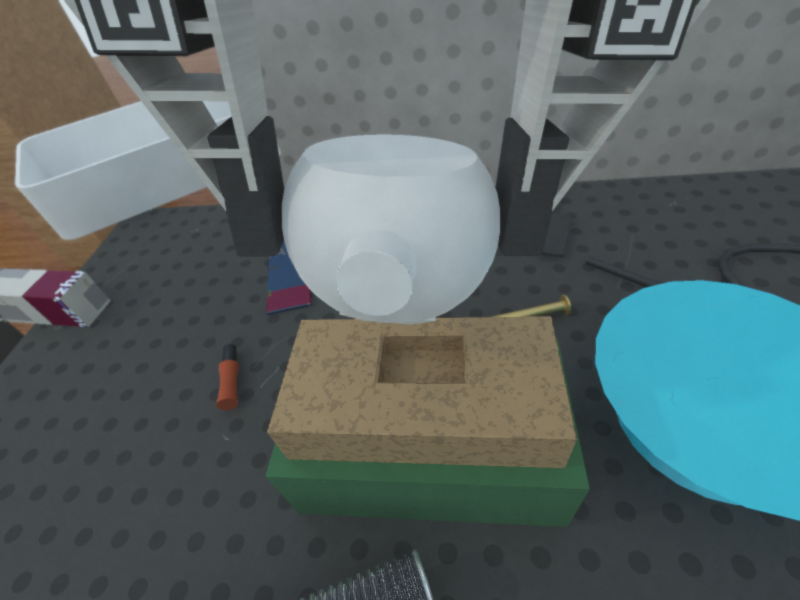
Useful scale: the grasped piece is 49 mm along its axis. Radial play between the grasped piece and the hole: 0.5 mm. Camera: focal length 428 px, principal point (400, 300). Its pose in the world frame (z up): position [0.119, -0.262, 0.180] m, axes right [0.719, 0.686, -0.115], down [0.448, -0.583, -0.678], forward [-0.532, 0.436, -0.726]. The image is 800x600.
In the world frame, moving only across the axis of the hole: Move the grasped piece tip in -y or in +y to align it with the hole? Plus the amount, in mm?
+y, 4 mm
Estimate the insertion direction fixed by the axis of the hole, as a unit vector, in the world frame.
[0.00, 0.00, -1.00]
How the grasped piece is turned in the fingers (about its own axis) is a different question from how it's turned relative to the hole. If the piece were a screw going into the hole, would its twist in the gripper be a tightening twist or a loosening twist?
It would be a tightening twist of 7 degrees.
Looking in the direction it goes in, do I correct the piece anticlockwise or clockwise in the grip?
anticlockwise
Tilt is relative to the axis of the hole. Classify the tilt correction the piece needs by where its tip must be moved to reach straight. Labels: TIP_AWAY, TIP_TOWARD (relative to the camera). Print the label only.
TIP_AWAY
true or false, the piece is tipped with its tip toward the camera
true
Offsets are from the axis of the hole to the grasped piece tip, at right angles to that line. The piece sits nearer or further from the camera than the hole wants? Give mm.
Further, 3 mm.
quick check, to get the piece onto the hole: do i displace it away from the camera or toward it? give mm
toward the camera, 3 mm
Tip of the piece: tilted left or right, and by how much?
Left by 8°
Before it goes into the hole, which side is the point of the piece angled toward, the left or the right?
It's angled toward the left.
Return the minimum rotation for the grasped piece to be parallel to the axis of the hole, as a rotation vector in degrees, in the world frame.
[13, 2, 0]
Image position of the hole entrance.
(421, 356)
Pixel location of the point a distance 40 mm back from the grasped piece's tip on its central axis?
(390, 190)
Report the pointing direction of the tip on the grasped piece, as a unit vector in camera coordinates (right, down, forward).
[-0.01, 0.81, 0.59]
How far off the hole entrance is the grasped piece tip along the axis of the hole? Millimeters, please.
21 mm
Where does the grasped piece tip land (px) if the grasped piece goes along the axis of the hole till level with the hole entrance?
(398, 352)
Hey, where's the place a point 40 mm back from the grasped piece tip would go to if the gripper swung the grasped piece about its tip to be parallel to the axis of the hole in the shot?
(369, 206)
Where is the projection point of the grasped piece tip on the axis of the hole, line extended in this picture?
(416, 317)
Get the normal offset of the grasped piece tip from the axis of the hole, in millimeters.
8 mm
